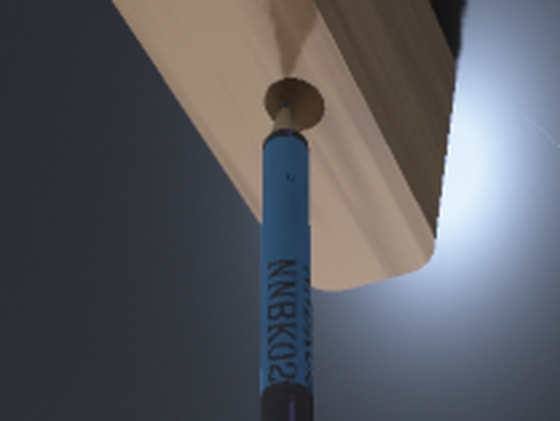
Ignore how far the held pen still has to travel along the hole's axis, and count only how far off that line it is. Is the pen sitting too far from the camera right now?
No
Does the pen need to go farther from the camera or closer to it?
Farther from the camera, by 1.8 mm.
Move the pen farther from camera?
Yes
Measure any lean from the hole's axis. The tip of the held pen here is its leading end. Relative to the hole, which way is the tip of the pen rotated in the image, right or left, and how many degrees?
Left, 9 degrees
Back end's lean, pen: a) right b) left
a
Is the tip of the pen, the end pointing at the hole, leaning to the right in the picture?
No
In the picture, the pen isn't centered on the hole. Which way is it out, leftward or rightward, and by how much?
Leftward, 1.5 mm
